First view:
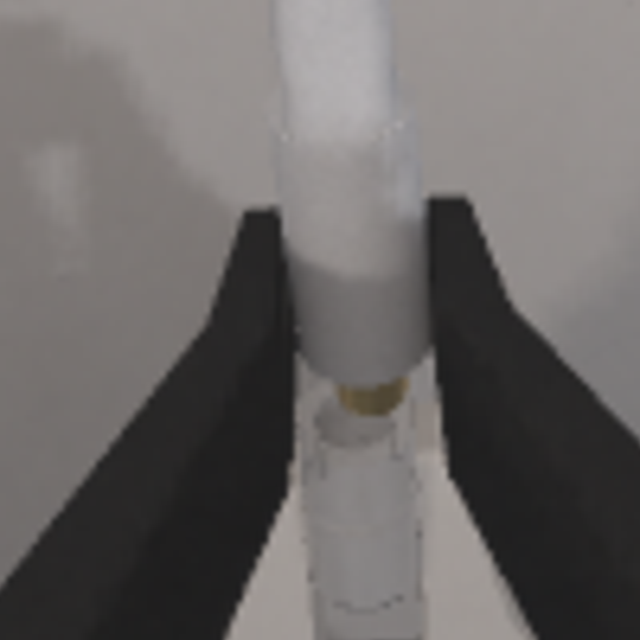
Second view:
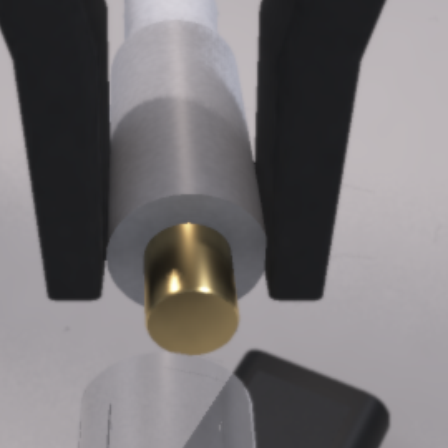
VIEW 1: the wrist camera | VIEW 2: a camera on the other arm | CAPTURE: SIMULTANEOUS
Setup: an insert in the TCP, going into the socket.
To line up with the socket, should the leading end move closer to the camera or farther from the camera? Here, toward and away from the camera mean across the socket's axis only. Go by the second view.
farther

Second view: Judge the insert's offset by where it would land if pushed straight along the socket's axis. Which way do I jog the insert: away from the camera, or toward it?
away

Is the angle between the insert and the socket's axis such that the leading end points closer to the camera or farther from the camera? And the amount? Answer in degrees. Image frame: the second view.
1° farther

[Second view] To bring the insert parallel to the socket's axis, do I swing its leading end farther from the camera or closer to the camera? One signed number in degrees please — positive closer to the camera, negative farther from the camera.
+1

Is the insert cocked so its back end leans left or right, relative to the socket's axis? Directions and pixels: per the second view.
left

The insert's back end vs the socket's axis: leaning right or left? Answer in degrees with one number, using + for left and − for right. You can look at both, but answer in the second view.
+2

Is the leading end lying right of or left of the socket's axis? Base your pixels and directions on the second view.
right

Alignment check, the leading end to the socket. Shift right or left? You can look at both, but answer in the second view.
left

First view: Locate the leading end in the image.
(372, 390)

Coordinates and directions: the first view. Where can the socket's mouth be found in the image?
(354, 418)

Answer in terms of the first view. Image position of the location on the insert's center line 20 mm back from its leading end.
(356, 244)

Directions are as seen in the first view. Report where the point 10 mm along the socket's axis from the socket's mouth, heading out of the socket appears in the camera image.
(349, 349)

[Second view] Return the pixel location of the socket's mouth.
(165, 413)

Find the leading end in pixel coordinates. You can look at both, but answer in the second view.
(192, 324)

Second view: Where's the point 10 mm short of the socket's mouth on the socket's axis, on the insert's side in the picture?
(165, 318)

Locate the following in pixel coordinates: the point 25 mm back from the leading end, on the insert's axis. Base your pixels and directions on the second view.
(179, 141)

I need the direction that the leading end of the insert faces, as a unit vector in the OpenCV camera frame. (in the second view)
[0.03, 0.54, -0.84]

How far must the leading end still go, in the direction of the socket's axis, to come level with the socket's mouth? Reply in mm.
6.7 mm

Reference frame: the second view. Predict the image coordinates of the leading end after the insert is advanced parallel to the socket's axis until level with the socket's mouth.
(194, 389)

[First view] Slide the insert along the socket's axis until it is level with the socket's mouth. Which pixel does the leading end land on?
(375, 436)

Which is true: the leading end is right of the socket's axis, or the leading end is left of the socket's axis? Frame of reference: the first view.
right

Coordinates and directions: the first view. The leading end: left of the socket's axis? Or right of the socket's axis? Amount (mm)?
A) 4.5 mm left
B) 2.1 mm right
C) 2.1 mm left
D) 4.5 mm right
B
